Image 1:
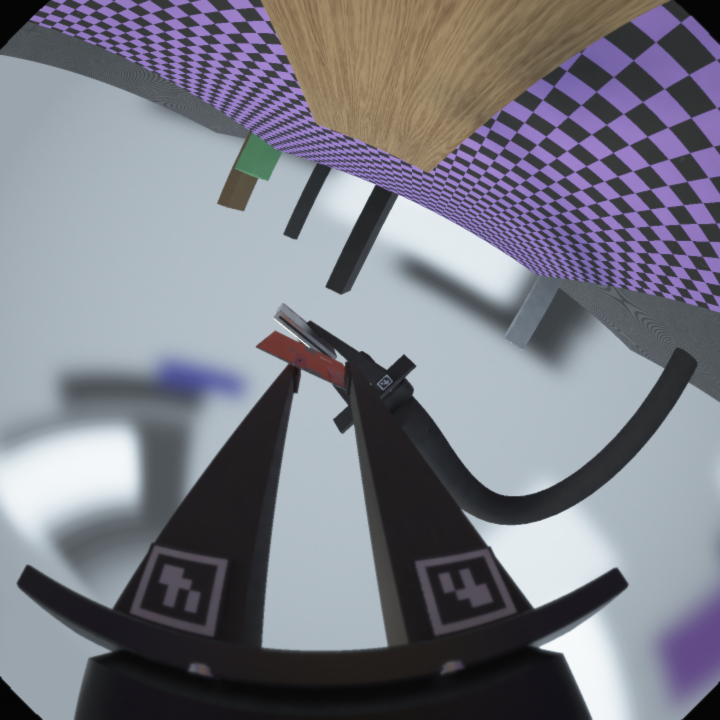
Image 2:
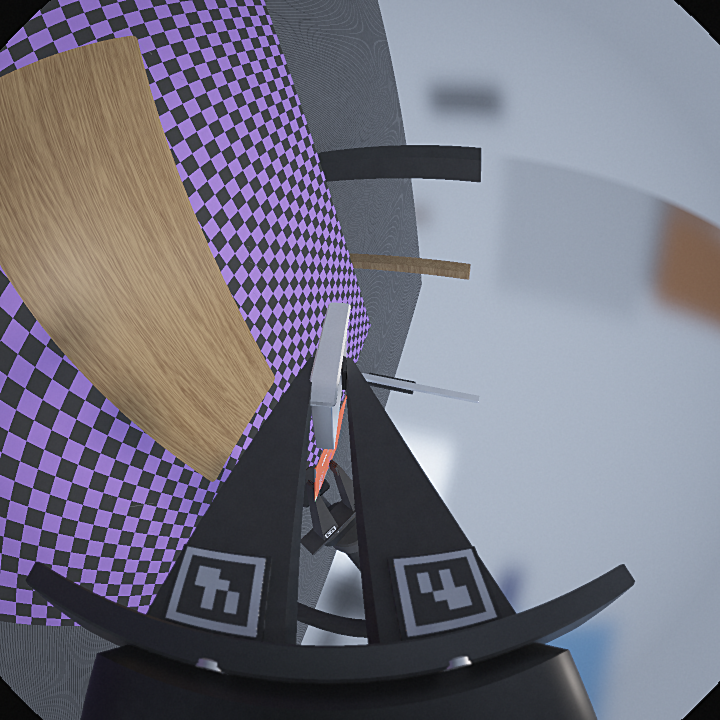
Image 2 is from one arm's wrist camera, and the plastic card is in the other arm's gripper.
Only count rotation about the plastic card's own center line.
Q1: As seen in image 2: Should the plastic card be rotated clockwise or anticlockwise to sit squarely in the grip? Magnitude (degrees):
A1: 24° clockwise
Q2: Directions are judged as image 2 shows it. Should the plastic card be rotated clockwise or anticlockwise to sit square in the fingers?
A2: clockwise
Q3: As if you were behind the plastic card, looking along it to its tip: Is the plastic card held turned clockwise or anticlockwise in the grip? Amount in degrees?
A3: 24° clockwise
